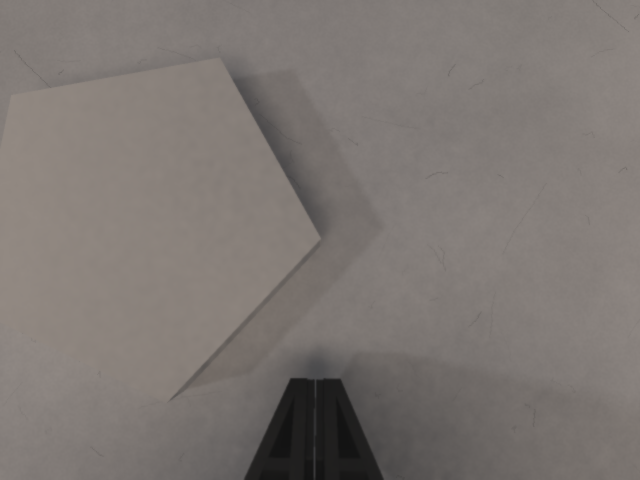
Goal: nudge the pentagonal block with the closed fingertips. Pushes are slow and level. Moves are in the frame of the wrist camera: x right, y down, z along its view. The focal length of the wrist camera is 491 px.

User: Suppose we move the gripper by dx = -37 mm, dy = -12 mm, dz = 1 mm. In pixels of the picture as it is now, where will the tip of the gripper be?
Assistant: [161, 351]

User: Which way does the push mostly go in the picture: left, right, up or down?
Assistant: left

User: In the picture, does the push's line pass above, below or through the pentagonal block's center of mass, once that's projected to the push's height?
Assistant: Below it

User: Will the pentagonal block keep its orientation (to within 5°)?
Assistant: No

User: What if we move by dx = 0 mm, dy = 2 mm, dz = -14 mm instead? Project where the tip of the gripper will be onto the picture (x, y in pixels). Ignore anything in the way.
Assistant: [314, 434]

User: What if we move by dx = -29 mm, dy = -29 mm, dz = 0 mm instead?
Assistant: [191, 280]
